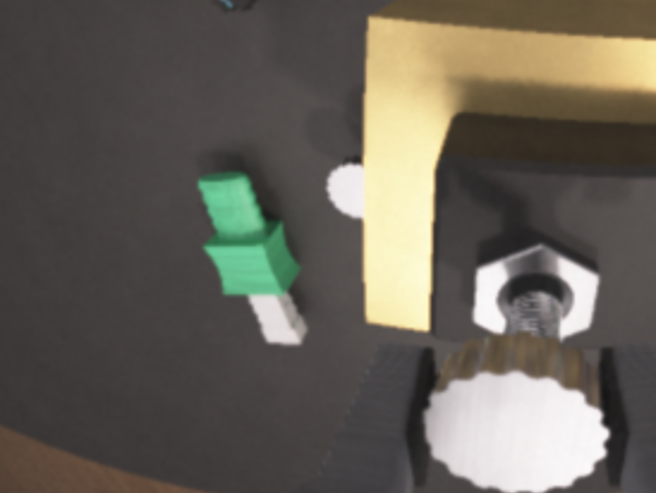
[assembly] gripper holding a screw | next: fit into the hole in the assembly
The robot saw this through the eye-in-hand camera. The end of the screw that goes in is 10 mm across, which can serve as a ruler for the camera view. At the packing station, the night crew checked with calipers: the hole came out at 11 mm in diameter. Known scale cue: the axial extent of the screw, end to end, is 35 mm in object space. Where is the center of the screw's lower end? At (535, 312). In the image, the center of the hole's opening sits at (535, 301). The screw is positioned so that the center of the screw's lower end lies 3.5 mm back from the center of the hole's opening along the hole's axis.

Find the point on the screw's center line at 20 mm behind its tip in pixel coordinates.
(524, 376)
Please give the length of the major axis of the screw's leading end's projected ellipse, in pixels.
54
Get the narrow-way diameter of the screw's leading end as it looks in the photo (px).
42
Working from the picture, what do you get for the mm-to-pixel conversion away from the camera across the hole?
4.0
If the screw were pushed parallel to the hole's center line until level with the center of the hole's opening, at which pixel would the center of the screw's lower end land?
(535, 301)
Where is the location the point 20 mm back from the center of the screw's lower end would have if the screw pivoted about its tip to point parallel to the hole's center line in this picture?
(539, 388)
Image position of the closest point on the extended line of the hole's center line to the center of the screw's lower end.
(535, 312)
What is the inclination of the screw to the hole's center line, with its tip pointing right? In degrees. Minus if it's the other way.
6.1
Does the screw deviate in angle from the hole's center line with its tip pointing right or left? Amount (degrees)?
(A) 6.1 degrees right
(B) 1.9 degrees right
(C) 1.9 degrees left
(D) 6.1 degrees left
A
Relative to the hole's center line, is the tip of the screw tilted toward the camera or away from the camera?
Away
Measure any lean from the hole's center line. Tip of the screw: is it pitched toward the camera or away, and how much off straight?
Away, 7.9°
